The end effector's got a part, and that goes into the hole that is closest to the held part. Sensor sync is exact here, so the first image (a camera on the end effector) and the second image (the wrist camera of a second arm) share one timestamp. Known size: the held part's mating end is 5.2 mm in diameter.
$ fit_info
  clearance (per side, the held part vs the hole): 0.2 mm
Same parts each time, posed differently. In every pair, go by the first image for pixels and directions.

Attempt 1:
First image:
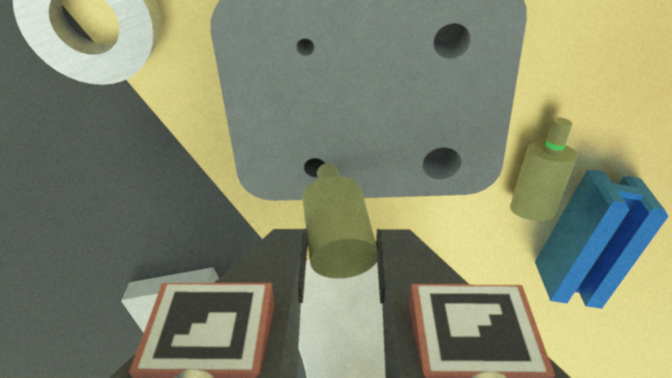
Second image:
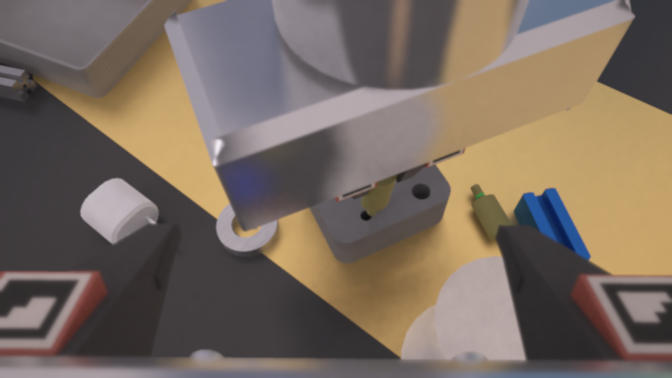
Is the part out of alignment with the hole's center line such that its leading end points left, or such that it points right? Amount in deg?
8 deg left
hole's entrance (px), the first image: [315, 167]
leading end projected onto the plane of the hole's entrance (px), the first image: [327, 167]
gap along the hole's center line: 0.2 cm

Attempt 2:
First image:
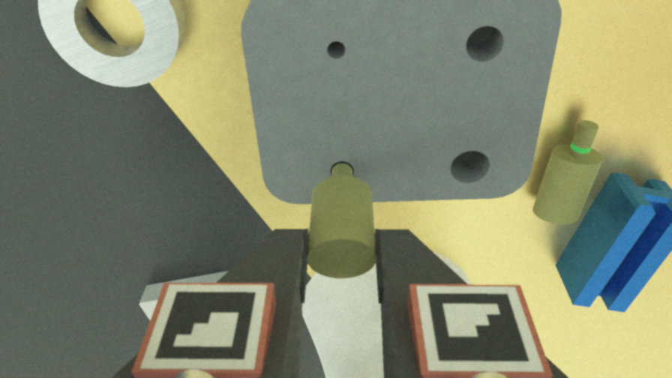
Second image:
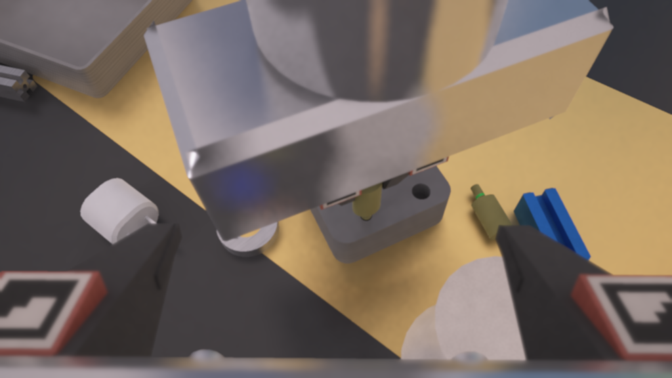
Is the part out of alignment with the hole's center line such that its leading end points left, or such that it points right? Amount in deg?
0 deg
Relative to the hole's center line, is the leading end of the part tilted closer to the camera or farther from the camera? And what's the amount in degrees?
0 deg
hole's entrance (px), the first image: [342, 171]
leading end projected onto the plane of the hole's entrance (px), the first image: [342, 171]
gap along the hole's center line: 0.0 cm

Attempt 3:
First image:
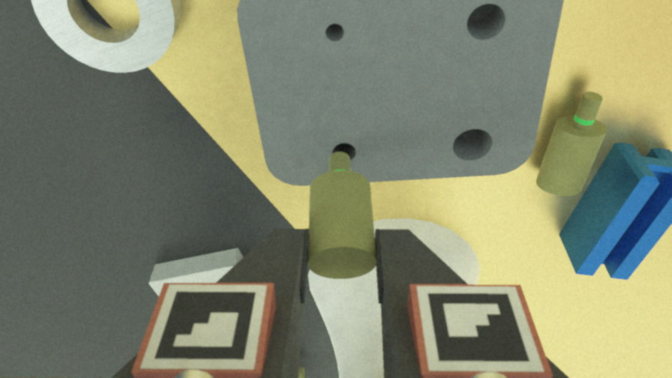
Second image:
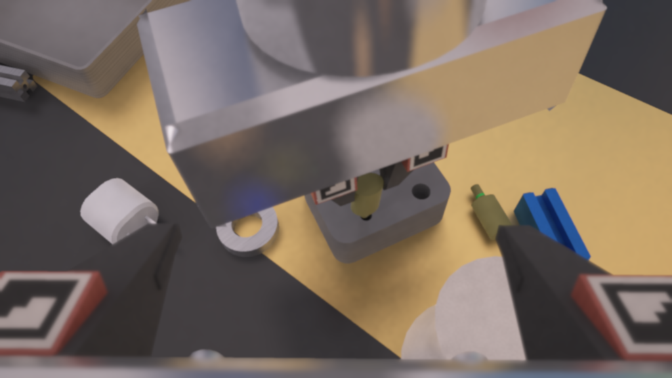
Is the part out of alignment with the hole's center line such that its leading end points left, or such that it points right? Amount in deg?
1 deg left
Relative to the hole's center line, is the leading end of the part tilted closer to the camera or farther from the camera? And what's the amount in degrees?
5 deg closer
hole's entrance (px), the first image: [344, 152]
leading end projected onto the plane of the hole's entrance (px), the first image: [339, 151]
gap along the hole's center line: 0.3 cm
